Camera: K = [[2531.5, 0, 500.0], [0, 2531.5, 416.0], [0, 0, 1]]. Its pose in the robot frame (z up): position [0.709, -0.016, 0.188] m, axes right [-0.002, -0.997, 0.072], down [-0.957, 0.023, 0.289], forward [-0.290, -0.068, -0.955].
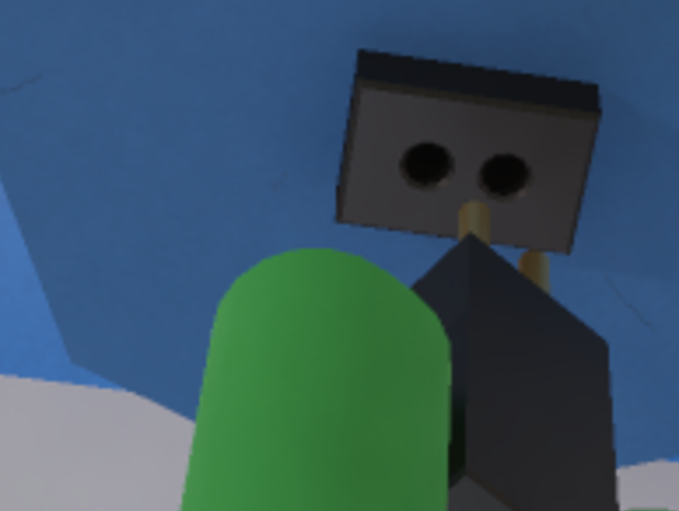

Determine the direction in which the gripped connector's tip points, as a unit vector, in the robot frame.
[0.29, -0.07, -0.95]
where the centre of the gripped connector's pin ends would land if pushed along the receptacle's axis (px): x=502, y=187
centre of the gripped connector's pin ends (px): x=504, y=239
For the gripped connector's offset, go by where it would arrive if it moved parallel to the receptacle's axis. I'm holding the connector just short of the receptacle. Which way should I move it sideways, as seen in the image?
Left.
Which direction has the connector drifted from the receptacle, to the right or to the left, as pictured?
It has drifted to the right.
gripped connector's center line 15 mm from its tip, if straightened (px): x=510, y=372
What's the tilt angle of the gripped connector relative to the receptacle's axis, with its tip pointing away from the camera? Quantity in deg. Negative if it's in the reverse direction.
+1
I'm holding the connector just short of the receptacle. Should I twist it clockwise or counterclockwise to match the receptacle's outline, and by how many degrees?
Counterclockwise, 33 degrees.
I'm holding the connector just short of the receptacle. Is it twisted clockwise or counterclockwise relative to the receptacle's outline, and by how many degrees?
Clockwise, 33 degrees.
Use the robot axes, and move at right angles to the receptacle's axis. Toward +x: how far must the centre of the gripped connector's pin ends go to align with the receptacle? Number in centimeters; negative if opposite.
+0.1
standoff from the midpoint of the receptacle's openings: 0.7 cm
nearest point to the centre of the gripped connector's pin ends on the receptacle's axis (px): x=467, y=223
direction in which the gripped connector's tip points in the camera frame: [0.00, -0.56, 0.83]
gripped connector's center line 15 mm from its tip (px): x=504, y=369
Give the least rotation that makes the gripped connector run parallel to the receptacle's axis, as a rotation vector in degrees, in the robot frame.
[1, -1, 0]
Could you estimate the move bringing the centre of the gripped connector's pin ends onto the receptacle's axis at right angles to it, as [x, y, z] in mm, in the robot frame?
[1.1, 2.3, 0.2]
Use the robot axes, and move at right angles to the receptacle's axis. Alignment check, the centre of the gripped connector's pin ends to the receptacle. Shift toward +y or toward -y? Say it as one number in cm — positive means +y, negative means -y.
+0.2
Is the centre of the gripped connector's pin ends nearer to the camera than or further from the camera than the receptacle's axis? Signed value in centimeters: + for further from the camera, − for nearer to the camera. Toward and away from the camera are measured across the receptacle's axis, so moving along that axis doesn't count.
+0.1
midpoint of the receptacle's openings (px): x=466, y=172
